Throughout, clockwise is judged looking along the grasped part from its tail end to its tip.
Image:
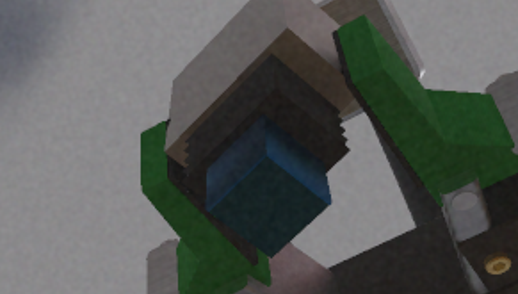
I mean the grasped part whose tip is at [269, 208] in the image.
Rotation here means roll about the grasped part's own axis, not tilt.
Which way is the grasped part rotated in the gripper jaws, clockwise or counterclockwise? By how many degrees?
16° clockwise
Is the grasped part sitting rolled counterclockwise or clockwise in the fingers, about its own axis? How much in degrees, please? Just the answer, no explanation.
16° clockwise
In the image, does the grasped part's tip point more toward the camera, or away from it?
toward
